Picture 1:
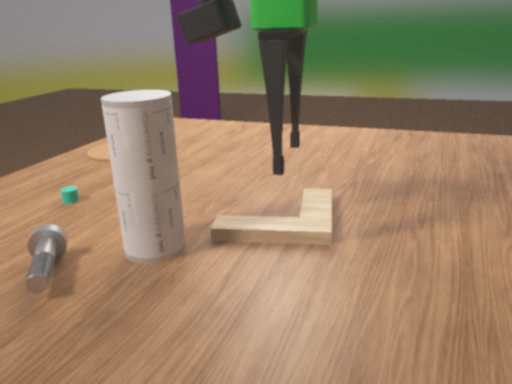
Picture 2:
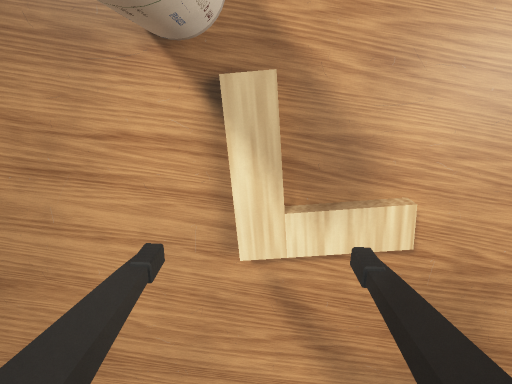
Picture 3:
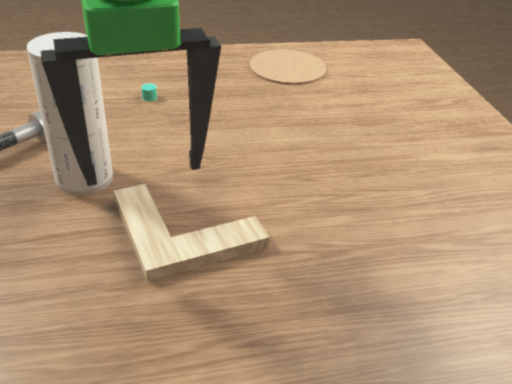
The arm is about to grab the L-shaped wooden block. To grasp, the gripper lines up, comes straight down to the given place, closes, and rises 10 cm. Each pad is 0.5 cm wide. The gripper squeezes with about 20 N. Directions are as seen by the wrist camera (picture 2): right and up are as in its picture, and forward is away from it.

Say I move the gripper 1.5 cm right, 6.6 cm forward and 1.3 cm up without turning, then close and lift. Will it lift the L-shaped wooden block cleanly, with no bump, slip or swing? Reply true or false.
false
